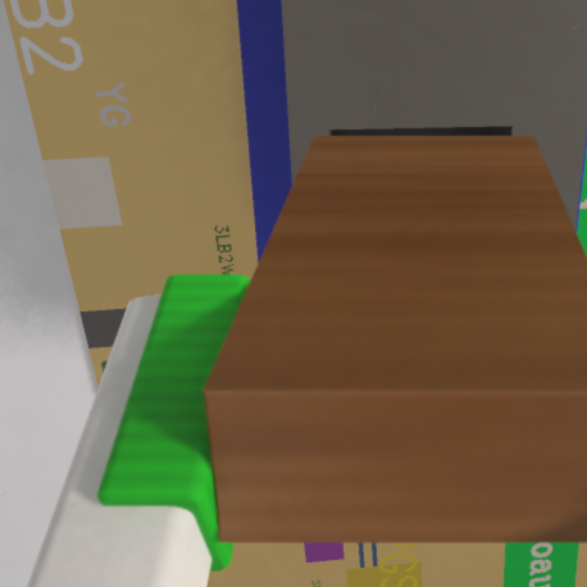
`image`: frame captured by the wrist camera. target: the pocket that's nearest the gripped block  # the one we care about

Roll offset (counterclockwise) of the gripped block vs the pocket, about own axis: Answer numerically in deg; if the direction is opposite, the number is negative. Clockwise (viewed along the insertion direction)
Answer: 0.8

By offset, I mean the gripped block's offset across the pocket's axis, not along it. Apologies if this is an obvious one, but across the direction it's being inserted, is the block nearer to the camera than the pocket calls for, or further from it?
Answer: nearer

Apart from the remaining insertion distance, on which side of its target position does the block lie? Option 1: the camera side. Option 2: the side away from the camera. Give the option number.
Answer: 1

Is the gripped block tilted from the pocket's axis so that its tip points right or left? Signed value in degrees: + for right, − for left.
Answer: 4.4

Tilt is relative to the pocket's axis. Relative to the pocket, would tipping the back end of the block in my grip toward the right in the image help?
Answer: Yes

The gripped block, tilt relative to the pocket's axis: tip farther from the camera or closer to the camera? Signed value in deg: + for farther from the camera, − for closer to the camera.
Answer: 6.9

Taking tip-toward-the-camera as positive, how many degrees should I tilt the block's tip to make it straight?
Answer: 6.9 degrees

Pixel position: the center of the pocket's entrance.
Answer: [421, 165]

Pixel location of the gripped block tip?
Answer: [424, 180]

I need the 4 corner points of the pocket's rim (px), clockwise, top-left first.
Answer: [329, 129], [512, 125], [507, 198], [331, 204]

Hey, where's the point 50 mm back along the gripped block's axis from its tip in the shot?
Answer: [424, 388]

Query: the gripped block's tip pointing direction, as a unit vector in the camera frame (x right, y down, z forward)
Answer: [0.00, -0.32, 0.95]

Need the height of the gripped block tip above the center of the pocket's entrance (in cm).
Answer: 2.4 cm

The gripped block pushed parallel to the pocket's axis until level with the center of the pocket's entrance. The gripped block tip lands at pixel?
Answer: [410, 118]

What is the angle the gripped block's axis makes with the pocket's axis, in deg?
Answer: 8.2°
